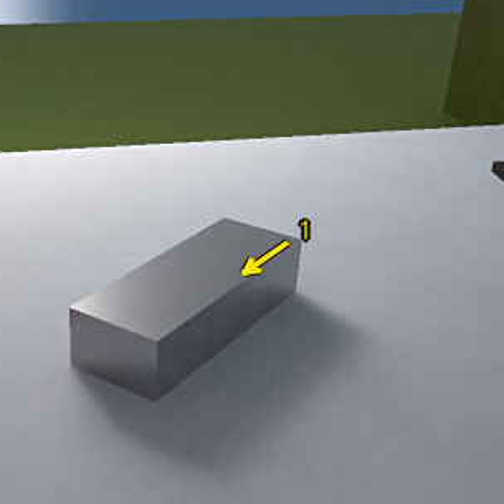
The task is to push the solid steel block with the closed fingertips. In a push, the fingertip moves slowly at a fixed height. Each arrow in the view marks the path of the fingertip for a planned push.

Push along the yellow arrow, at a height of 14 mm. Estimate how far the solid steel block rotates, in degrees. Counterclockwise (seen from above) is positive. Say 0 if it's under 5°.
0

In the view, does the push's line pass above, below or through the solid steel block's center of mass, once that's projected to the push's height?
Through it

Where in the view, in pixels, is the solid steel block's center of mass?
[193, 298]

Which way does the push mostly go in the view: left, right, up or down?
left

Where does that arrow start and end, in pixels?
From [286, 243] to [244, 272]
